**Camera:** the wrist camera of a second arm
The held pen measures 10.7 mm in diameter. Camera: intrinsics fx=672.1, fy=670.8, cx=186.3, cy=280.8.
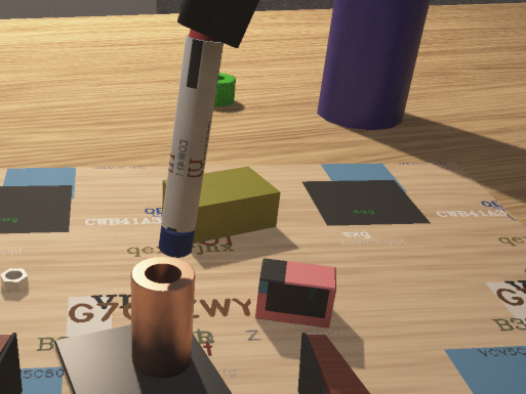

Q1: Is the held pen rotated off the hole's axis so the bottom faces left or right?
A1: left

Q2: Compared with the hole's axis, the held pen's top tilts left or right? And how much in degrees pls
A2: right, 6 deg

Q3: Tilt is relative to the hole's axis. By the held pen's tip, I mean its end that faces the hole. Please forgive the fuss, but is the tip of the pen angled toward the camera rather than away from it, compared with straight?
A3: Yes

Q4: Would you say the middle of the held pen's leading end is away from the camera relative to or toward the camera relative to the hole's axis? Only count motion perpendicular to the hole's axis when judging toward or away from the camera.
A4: away

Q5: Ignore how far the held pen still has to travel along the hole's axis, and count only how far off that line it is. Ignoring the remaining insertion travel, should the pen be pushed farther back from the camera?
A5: No.

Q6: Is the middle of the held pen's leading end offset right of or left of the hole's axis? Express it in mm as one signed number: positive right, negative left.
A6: 3.5

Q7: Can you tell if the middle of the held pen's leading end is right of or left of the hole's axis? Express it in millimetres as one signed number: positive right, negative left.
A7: 3.5

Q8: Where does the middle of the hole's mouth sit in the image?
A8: (163, 273)

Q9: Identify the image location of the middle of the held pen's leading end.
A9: (174, 251)

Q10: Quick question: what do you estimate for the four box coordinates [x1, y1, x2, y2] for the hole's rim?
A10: [144, 263, 181, 283]

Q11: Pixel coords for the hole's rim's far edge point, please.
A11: (163, 263)

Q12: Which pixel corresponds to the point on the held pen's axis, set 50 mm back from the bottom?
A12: (197, 93)

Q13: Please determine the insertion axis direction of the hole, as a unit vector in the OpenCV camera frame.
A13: [-0.03, 0.83, 0.55]

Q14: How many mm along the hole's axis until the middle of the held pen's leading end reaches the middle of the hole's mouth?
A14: 6.9 mm

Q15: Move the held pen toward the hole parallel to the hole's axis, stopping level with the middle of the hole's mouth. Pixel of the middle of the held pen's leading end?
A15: (174, 270)

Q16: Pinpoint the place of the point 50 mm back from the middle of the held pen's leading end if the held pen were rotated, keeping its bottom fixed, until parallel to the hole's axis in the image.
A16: (179, 97)
